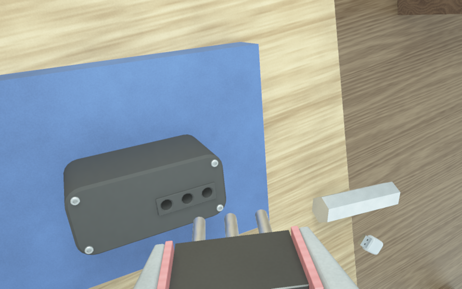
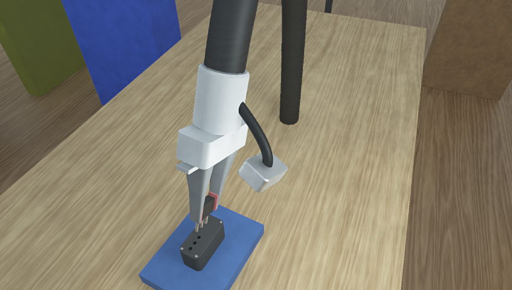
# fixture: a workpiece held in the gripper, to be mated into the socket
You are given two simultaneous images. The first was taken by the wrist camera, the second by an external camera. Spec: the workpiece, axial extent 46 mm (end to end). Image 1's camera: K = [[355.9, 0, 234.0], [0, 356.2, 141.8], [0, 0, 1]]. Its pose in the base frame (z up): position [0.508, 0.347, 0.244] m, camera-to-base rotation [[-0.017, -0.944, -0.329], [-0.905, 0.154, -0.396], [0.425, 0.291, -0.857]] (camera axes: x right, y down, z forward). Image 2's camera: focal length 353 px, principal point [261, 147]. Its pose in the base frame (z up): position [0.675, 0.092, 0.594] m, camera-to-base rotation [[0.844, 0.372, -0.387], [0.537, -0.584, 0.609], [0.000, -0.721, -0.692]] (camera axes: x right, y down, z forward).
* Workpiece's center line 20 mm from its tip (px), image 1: [233, 250]
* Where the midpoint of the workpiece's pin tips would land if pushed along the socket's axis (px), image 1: [182, 163]
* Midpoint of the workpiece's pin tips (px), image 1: [230, 218]
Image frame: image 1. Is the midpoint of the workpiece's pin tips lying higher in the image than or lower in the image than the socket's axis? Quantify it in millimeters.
22 mm higher
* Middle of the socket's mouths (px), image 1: [187, 199]
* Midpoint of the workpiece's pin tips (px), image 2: [201, 226]
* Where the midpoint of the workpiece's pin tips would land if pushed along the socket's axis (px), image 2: [205, 248]
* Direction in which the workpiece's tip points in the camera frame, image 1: [-0.07, -0.34, 0.94]
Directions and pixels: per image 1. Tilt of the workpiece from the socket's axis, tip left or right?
Right
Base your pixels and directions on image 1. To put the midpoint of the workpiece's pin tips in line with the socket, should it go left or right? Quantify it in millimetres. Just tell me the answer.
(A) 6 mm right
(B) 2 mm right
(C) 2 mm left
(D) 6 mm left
B
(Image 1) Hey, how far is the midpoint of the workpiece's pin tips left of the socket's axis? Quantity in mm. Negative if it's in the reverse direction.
2
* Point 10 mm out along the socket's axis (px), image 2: [193, 239]
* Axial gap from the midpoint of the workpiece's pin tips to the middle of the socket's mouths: 62 mm
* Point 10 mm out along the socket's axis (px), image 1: [193, 207]
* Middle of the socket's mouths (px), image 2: [194, 242]
